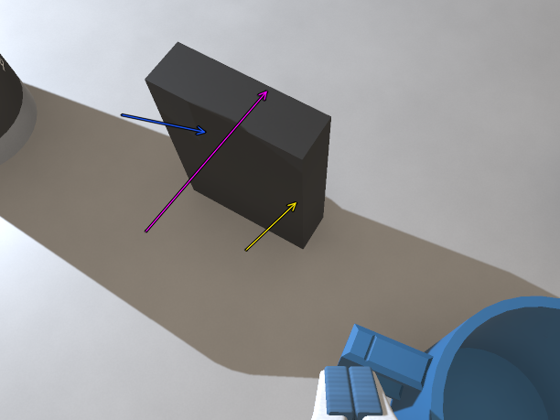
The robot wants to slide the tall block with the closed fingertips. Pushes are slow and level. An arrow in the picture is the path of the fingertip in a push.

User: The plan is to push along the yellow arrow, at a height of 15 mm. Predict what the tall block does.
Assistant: It slides, and turns counterclockwise by about 30° (seen from above).
